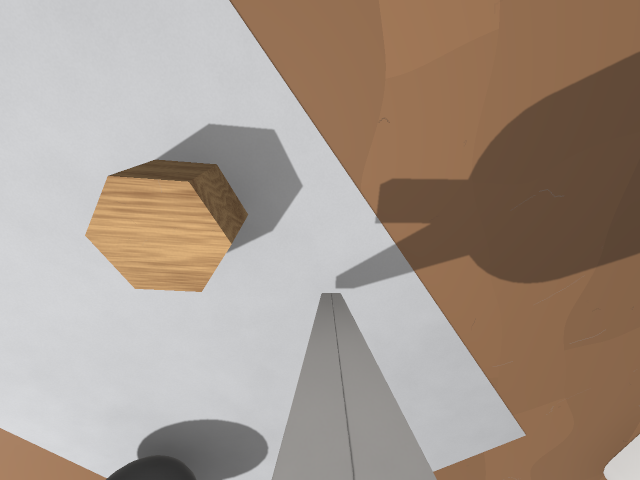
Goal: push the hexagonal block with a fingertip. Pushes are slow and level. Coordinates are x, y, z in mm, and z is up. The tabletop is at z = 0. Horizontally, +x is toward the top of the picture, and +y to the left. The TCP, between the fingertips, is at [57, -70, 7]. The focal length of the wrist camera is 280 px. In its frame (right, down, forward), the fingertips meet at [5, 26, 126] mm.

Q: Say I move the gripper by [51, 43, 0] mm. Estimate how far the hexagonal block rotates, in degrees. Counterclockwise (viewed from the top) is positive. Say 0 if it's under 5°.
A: 40

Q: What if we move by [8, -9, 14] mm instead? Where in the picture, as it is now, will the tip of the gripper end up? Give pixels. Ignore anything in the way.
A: [355, 302]

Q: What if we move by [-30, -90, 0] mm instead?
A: [507, 342]

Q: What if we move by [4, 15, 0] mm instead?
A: [297, 291]

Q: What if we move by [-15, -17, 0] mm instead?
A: [365, 321]

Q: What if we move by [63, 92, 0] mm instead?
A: [66, 153]
